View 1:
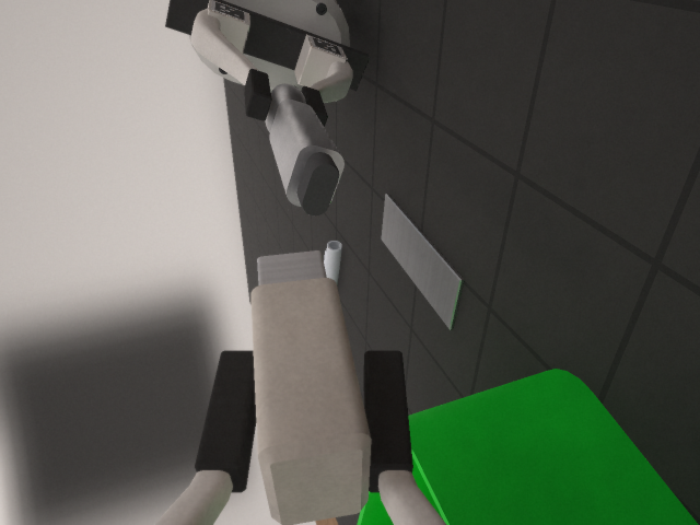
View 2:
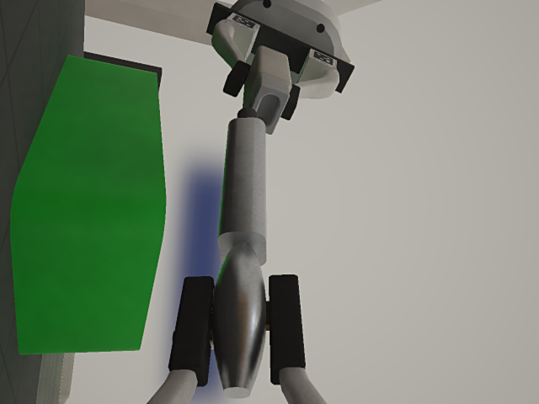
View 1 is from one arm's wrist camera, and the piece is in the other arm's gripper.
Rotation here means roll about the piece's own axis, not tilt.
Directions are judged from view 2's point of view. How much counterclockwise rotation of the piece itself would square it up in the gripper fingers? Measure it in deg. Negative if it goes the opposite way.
0

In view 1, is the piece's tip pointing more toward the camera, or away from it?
Toward

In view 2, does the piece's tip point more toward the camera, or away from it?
Away
